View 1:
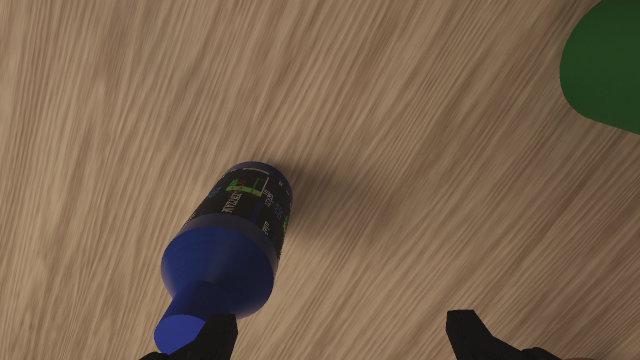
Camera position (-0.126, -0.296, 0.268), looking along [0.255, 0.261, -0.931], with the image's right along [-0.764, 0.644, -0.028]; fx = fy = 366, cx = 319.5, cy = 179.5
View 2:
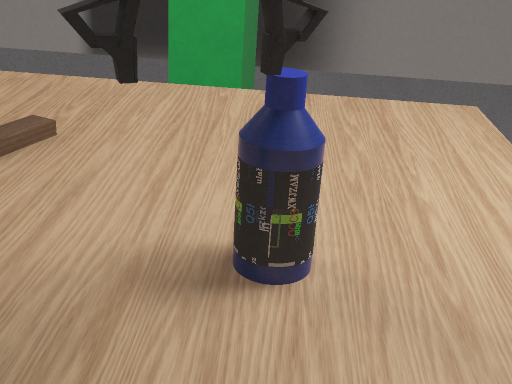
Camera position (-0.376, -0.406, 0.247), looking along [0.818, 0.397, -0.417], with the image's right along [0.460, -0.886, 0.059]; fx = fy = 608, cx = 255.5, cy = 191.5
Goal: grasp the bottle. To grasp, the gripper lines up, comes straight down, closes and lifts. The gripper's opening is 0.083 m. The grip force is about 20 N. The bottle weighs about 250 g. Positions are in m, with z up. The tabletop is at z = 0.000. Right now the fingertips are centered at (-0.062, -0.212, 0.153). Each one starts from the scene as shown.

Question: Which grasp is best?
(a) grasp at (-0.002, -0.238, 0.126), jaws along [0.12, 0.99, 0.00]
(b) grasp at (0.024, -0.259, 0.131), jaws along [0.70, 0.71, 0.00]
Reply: (a)

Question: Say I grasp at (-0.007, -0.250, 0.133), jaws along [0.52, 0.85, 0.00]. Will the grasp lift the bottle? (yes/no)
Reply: yes

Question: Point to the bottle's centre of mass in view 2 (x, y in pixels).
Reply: (277, 190)

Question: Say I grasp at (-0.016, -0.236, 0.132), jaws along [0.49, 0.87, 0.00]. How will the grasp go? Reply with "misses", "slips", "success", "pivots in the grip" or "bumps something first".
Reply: slips

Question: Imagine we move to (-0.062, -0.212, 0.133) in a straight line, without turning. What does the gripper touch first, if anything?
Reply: The bottle

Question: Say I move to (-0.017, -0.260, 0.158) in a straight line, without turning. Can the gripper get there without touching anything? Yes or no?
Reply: Yes

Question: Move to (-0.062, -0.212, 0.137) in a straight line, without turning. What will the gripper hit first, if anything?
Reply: The bottle

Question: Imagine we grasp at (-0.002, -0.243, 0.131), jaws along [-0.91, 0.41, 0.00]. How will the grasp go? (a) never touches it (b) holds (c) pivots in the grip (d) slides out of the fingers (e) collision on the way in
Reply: b

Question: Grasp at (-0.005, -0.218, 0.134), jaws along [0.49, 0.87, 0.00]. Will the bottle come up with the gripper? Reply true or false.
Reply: false
